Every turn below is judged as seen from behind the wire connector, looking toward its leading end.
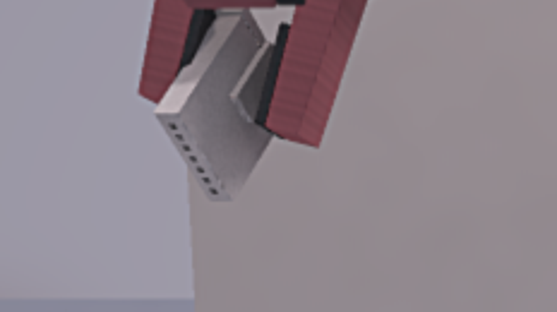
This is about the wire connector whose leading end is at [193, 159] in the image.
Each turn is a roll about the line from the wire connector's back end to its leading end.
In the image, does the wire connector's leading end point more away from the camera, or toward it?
Toward

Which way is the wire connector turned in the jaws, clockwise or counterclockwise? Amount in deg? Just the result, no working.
Clockwise, 26 deg

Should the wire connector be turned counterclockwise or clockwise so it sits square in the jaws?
Counterclockwise
